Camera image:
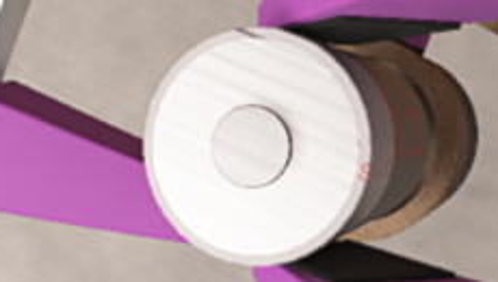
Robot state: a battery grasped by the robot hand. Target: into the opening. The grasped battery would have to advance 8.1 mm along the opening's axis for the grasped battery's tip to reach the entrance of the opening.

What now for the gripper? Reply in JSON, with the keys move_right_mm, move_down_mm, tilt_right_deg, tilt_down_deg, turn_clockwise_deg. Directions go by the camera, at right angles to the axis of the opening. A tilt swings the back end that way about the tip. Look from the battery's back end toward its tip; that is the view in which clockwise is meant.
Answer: {"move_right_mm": 0.0, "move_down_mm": 0.1, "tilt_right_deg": 0, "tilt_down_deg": 0, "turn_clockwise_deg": 0}
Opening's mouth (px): (354, 139)
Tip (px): (346, 139)
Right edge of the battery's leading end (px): (429, 139)
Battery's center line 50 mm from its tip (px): (275, 144)
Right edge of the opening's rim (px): (437, 139)
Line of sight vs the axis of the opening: 12°
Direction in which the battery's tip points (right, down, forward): [0.32, 0.04, 0.95]
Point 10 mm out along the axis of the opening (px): (344, 140)
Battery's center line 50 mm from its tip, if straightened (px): (275, 145)
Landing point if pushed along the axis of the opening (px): (354, 138)
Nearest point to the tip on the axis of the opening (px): (346, 139)
